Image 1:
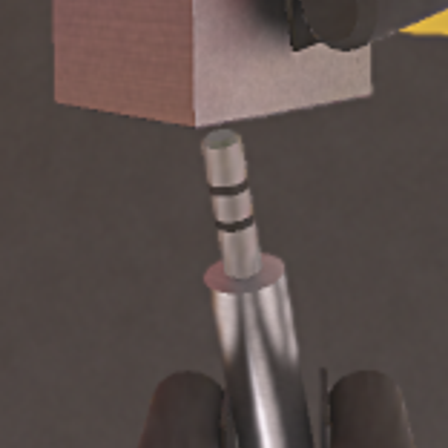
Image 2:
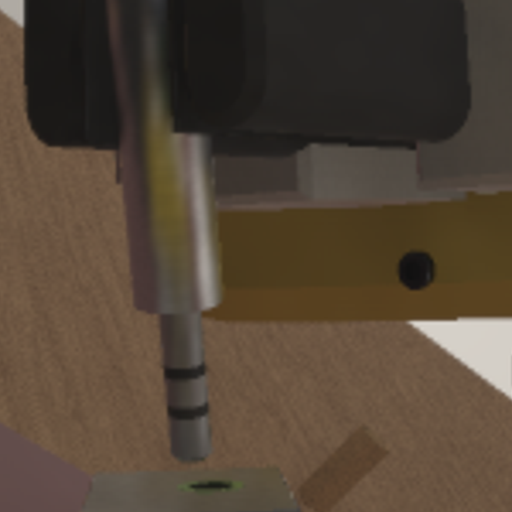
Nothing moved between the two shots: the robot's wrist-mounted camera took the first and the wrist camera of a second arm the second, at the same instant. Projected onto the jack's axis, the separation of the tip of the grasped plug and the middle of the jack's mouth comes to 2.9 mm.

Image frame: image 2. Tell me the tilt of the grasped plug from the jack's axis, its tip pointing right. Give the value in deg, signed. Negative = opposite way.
+3

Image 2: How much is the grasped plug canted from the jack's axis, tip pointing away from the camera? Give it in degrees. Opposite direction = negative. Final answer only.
+15

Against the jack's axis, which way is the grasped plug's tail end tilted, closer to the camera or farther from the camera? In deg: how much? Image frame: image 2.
Closer, 15°

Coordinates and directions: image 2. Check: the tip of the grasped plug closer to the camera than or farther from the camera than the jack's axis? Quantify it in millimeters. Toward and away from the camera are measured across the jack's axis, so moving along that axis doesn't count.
Closer, 1.5 mm

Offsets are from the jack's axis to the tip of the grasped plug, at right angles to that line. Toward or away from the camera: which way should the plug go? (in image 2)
Away from the camera

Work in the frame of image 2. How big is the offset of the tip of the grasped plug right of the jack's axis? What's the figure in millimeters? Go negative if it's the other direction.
-1.5

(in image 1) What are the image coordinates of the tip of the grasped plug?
(220, 134)

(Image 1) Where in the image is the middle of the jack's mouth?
(219, 106)

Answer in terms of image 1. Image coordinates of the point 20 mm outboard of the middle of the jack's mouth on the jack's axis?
(223, 328)

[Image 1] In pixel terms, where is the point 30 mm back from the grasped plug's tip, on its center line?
(269, 409)

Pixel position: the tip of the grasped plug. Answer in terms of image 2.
(192, 457)

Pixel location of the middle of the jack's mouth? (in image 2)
(211, 486)

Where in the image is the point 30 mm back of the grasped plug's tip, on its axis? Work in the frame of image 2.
(161, 108)

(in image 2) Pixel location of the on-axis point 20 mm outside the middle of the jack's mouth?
(202, 256)

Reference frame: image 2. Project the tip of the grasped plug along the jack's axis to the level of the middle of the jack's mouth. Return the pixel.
(193, 490)

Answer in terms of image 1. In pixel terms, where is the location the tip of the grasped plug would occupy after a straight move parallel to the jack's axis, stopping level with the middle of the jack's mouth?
(219, 102)
